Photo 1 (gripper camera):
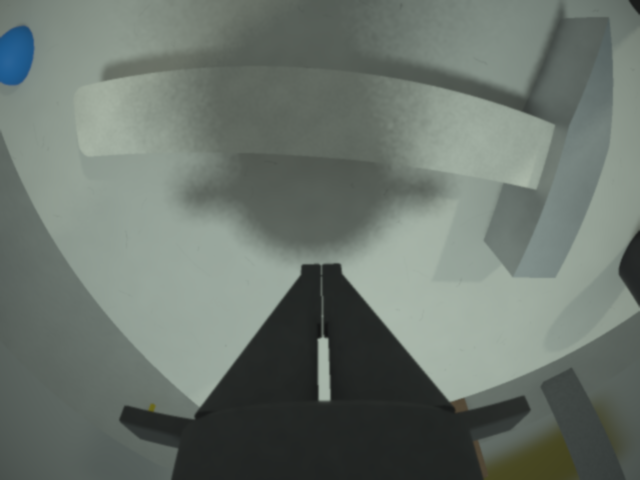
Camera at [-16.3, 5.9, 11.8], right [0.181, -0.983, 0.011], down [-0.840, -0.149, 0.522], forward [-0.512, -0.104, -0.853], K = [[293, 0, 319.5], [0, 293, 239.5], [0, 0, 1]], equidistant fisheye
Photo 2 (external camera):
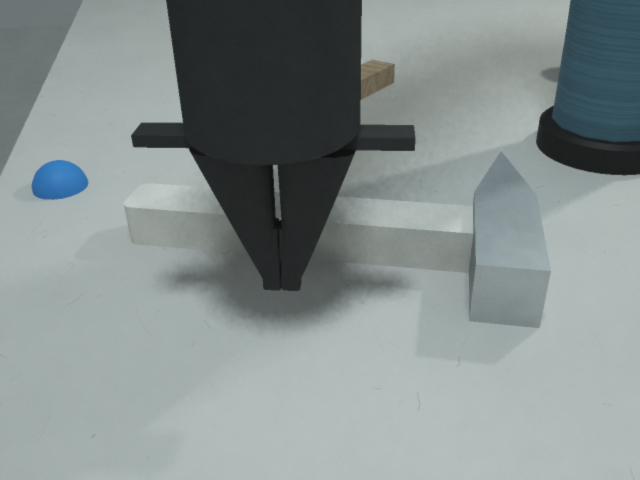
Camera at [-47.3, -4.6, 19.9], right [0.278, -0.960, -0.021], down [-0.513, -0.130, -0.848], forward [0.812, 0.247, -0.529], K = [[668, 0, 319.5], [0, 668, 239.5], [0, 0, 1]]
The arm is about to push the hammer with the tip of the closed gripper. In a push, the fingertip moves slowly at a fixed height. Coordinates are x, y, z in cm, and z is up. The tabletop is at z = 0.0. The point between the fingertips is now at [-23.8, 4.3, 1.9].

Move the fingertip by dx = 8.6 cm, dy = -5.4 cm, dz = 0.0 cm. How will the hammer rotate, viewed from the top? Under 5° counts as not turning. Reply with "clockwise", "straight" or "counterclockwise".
clockwise

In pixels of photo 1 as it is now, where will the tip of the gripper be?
[505, 104]

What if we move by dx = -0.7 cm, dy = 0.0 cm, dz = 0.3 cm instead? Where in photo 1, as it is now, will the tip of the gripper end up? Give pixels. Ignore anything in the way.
[318, 289]

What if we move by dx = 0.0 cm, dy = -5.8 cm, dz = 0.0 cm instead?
[440, 286]
